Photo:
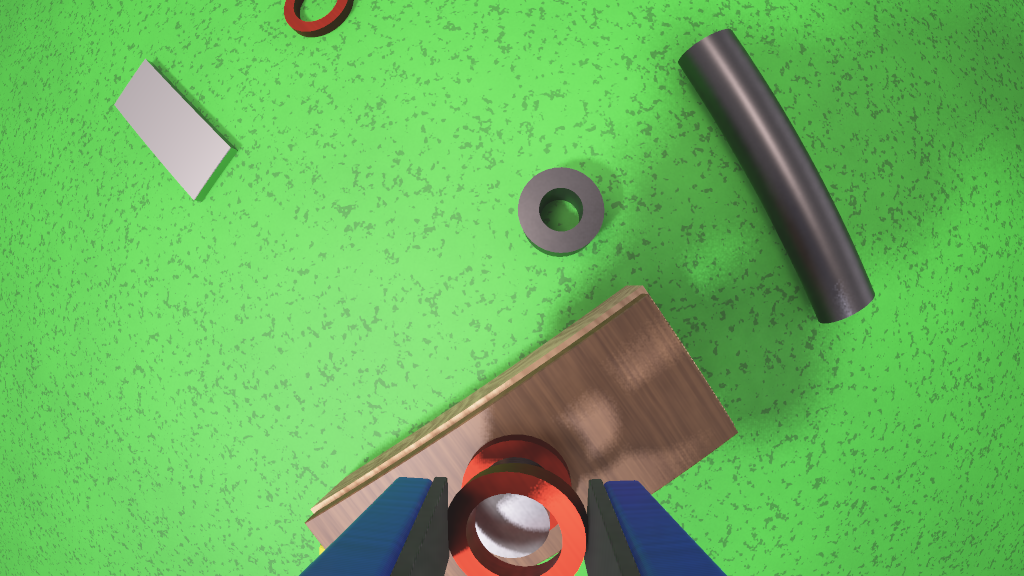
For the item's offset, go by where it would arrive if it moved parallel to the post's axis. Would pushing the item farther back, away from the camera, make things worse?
No

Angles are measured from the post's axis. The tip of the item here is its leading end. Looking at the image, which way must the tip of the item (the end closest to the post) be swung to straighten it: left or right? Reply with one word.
left

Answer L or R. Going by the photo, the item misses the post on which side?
R

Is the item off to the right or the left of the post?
It's off to the right.
